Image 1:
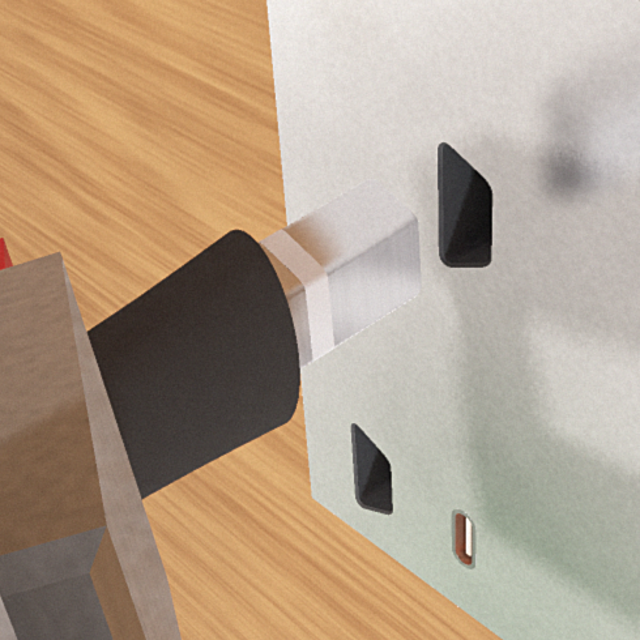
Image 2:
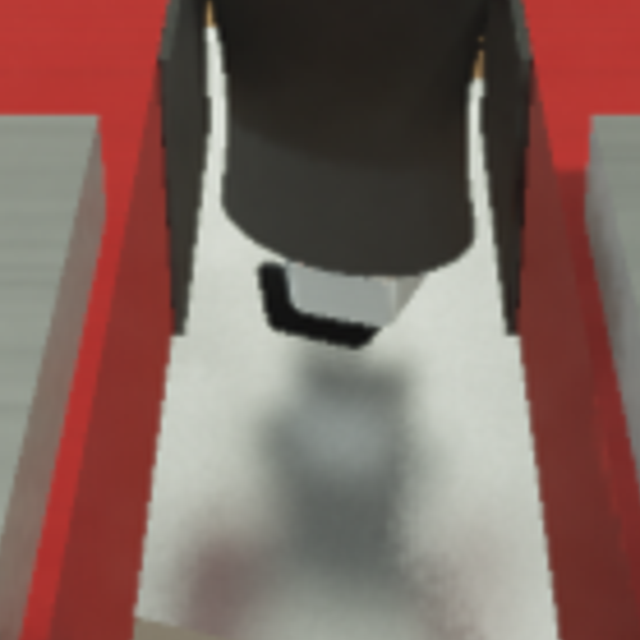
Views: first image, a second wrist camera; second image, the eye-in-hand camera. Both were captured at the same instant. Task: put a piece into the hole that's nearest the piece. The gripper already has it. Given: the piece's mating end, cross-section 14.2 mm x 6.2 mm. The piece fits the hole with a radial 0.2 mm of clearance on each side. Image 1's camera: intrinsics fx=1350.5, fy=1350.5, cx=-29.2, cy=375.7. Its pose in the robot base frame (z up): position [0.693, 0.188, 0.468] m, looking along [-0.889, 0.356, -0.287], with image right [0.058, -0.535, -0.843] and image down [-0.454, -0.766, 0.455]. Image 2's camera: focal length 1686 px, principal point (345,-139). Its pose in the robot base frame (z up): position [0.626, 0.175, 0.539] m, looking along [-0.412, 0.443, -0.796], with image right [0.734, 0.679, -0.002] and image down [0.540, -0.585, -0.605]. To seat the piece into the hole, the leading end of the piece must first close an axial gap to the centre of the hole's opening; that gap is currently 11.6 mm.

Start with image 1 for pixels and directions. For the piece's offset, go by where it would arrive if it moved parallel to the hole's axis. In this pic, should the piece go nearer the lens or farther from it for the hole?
Farther
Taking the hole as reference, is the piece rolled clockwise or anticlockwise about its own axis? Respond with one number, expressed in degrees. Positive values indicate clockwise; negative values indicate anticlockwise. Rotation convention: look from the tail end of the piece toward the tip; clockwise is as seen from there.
-2
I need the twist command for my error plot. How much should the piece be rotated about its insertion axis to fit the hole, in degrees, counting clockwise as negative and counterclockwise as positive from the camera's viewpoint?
-2°
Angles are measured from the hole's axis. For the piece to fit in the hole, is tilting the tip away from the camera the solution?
No
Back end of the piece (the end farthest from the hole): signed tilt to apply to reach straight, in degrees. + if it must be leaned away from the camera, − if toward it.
2°
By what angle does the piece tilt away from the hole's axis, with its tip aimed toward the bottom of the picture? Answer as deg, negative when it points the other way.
-2
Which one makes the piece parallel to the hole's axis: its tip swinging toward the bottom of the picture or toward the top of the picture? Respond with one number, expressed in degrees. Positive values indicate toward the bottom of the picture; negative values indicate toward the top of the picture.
2
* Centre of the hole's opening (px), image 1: (464,214)
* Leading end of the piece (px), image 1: (397,245)
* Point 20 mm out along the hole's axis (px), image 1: (317,298)
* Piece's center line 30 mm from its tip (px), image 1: (163,388)
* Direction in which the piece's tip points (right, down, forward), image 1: [0.82, -0.47, 0.32]
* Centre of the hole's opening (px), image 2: (323,307)
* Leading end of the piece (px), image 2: (348,289)
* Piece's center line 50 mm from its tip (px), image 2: (345,34)
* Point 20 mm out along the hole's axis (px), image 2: (321,221)
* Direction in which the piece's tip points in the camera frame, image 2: [0.01, 0.57, 0.82]
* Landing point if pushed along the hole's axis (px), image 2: (348,336)
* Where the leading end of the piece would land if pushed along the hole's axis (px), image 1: (483,197)
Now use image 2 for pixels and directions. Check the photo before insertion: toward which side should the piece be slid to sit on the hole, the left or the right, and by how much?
The left, 2.5 mm
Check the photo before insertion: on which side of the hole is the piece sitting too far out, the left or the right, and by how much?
The right, 2.5 mm
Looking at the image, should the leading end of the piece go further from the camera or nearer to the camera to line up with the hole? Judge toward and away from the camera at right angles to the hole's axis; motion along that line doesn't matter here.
Further
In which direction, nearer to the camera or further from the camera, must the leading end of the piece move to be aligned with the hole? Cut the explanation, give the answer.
Further
